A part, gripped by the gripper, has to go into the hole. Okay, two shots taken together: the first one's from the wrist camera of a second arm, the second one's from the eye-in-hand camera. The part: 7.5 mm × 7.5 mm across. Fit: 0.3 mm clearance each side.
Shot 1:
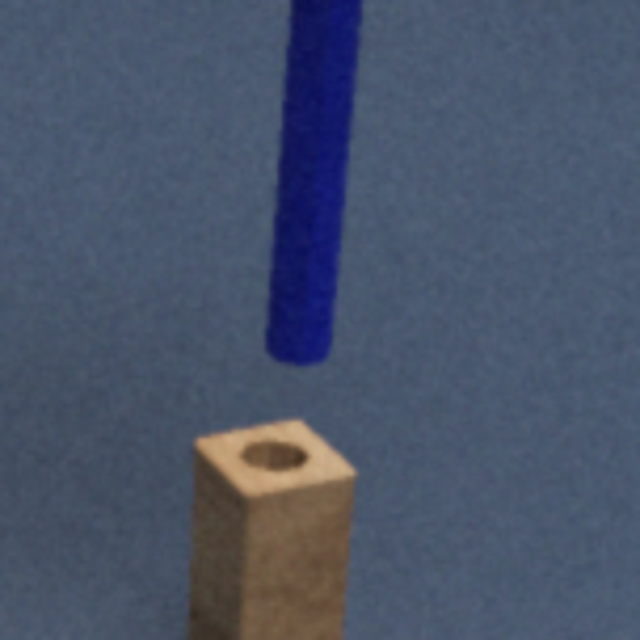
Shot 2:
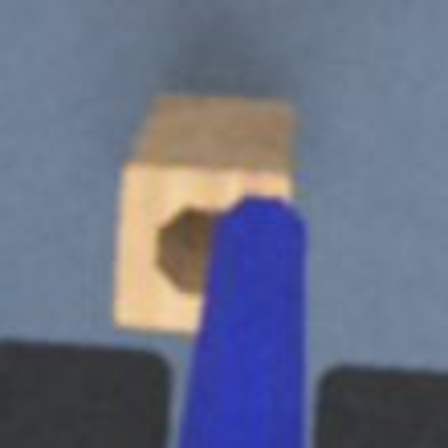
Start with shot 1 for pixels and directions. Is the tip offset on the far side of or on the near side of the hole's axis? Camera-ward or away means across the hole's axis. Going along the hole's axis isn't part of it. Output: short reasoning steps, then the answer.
Shot 1: tip at (297, 351), hole at (274, 454)
Shot 2: tip at (259, 238), hole at (201, 252)
Let g be the gap along the axis, d the offset away from shot 1's camera, and s the offset to the right in shot 1
s ≈ 2.1 mm
In shot 1 it looks 12.7 mm out along the axis: 0.88 g + 0.47 d = 12.7
In shot 2 it looks -2.1 mm out along the axis: 0.29 g - 0.89 d + 0.36 s = -2.1
Solving: g = 10.8 mm, d = 6.7 mm
Final answer: Far side
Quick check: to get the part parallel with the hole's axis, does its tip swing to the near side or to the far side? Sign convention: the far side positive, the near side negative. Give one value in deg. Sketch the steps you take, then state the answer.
Tip at (297, 351)
30 mm back along its center line: (317, 118)
If it were straight, that would be at (312, 115)
The difference has a component of 2.5 px to the near side
At about 2.72 px/mm, that's 2.5 / 2.72 = 0.9 mm
Its rear end leans asin(0.9 / 30) = 2° that way, so its tip points to the far side
Final answer: -2
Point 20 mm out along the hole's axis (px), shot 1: (282, 303)
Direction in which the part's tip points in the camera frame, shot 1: [-0.02, 0.89, 0.46]
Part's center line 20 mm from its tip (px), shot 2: (252, 327)
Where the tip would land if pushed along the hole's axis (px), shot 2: (263, 203)
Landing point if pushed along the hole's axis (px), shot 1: (292, 430)
